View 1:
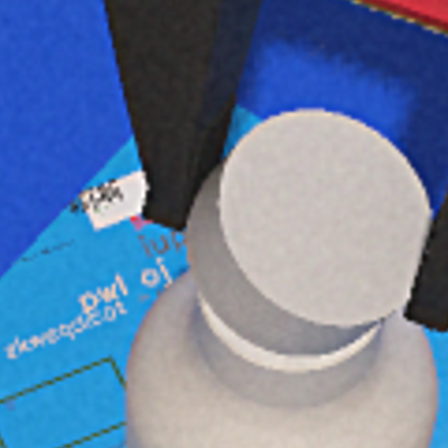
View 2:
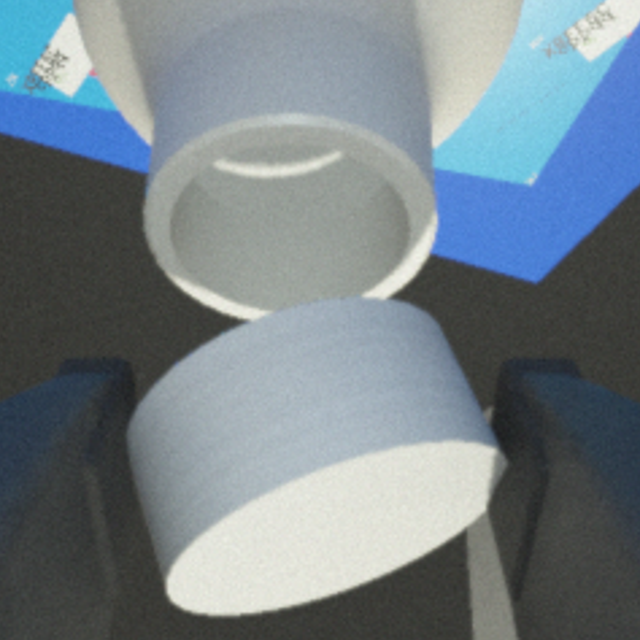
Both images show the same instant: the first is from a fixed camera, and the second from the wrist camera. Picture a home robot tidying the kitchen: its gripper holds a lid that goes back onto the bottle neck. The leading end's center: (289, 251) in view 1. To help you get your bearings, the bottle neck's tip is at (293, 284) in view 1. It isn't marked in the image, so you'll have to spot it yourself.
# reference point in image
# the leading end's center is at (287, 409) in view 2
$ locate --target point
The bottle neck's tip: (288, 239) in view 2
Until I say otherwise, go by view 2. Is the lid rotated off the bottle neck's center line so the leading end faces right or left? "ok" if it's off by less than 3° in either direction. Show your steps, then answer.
Leading end at (287, 409)
10 mm back along its center line: (315, 481)
If it were straight, that would be at (285, 485)
The difference has a component of 30.3 px right
At about 8.78 px/mm, that's 30.3 / 8.78 = 3.5 mm
Its tail end leans asin(3.5 / 10) = 20° that way, so its leading end points left
=> Left
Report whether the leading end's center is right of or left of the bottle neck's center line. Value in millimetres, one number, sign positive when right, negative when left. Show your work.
Leading end at (287, 409), bottle neck at (288, 239)
Gap along the axis ≈ 20.7 mm
Pushed straight on, it lands at (291, 268)
Its miss has a component of 3.1 px right
Scale that way ≈ 7.98 px/mm
Offset = 3.1 / 7.98 = 0.4 mm
=> +0.4
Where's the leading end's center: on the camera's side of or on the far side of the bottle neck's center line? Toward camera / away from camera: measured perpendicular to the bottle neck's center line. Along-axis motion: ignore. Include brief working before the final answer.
View 2: leading end at (287, 409), bottle neck at (288, 239)
View 1: leading end at (289, 251), bottle neck at (293, 284)
Let g be the gap along the axis, d the offset away from view 2's camera, and s the offset to the right in view 2
s ≈ 0.4 mm
In view 2 it looks 19.1 mm out along the axis: 0.75 g + 0.66 d = 19.1
In view 1 it looks 5.6 mm out along the axis: 0.49 g - 0.83 d - 0.28 s = 5.6
Solving: g = 20.7 mm, d = 5.4 mm
=> Far side
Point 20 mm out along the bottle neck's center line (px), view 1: (299, 229)
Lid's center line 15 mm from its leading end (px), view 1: (321, 221)
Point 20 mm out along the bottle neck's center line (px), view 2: (284, 379)
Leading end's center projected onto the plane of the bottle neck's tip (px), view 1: (283, 307)
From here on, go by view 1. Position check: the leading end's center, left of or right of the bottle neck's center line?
Left
